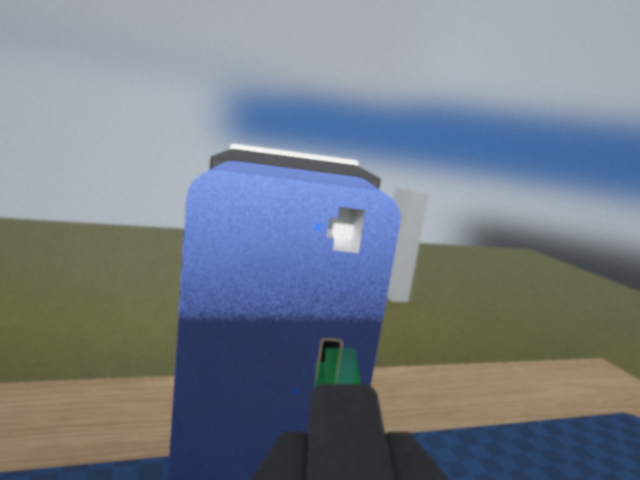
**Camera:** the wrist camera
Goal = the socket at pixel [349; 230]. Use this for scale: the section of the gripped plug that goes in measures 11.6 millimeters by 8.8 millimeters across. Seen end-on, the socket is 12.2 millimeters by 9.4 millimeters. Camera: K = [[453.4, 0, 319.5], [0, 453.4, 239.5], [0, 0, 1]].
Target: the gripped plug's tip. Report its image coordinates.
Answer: x=340, y=371

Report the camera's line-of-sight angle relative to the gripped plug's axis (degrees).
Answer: 33°

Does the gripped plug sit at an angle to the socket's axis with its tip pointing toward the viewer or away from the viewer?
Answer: Toward

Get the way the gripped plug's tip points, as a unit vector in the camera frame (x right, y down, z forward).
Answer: [0.00, -0.29, 0.96]

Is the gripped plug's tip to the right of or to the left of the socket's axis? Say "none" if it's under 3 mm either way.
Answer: Left

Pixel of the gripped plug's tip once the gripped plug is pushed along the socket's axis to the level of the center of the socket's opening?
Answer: x=329, y=318

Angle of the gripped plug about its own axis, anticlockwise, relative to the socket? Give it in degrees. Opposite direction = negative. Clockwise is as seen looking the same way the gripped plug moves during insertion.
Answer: +8

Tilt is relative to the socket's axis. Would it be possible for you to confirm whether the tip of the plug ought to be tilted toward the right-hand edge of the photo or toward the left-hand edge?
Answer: It ought to be tilted toward the left-hand edge.

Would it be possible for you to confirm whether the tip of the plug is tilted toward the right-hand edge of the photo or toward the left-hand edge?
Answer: It is tilted toward the right-hand edge.

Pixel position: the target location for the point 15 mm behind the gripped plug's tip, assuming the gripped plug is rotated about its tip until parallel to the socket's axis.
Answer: x=348, y=411

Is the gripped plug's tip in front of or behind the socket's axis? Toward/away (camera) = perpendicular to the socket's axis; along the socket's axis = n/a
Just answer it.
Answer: Behind
